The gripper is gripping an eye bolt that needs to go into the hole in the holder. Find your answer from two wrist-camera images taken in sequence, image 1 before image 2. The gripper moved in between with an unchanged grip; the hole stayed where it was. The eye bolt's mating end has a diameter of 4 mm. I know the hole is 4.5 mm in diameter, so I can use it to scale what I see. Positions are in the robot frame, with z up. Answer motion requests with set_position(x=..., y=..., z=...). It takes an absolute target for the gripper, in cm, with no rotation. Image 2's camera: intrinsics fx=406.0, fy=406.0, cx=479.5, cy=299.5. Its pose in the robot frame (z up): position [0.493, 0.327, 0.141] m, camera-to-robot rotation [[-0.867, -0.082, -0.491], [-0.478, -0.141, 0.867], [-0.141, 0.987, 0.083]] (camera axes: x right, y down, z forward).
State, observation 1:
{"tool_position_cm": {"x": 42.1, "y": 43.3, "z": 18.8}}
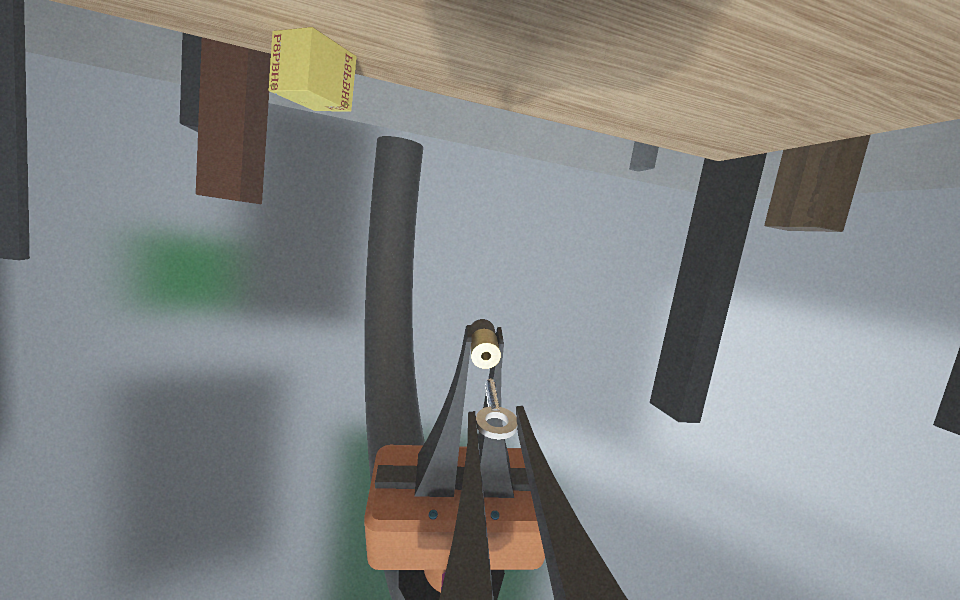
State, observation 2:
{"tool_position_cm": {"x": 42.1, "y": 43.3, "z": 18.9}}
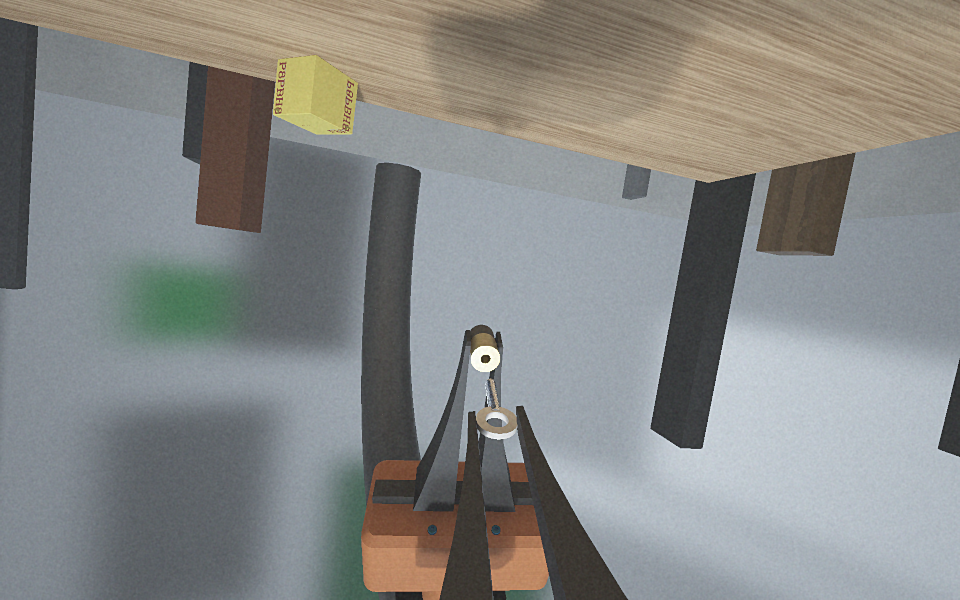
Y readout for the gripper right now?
43.3
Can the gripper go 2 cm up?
set_position(x=42.1, y=43.3, z=20.9)
